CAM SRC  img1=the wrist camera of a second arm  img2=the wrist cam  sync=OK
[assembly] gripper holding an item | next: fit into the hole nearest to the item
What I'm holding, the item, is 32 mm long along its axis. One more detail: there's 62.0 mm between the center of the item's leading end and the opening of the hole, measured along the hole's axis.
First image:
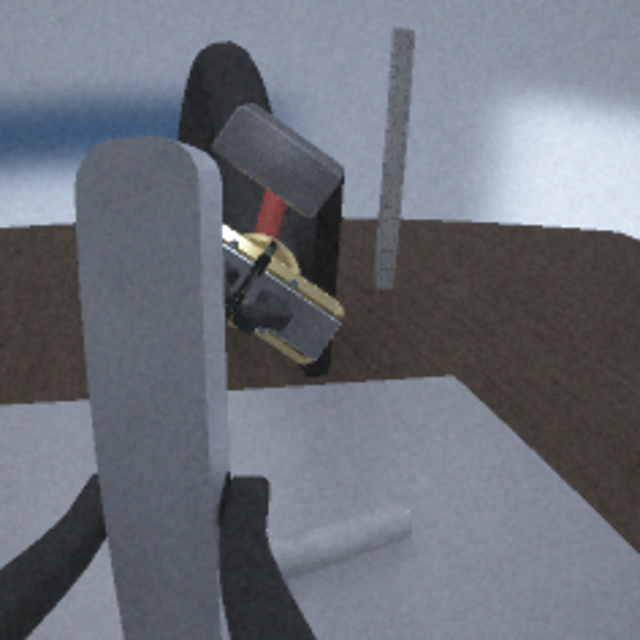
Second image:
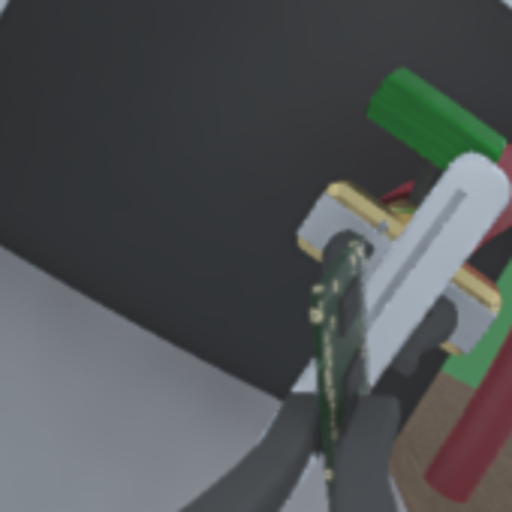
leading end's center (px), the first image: x=224, y=314
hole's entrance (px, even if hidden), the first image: x=191, y=340
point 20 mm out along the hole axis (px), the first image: x=206, y=318
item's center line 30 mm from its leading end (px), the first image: x=233, y=309
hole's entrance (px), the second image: x=407, y=266
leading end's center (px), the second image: x=364, y=357
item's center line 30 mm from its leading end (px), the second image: x=329, y=435
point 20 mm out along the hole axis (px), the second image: x=401, y=281
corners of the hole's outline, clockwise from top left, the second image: x=458, y=187, x=467, y=194, x=360, y=341, x=351, y=335
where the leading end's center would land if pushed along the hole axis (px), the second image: x=395, y=289
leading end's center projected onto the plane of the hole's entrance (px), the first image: x=188, y=376
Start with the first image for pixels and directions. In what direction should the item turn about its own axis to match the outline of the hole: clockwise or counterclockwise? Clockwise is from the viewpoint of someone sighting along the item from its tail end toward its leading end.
clockwise
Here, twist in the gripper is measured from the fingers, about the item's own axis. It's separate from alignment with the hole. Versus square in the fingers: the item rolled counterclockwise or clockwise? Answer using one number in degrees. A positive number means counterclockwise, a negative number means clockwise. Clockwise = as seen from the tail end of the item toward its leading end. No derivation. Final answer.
0
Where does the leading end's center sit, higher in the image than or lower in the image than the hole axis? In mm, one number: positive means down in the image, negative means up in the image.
7.5
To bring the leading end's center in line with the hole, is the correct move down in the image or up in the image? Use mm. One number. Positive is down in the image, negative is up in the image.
-7.5
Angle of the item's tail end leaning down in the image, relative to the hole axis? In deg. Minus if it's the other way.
8
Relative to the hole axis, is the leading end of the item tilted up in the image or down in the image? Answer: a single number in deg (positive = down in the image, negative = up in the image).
-8
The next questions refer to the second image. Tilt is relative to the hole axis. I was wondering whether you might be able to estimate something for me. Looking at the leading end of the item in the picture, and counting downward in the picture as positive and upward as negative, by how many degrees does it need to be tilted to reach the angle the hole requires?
+7°
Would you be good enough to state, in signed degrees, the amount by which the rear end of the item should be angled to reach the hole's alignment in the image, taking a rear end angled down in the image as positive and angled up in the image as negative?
-7°
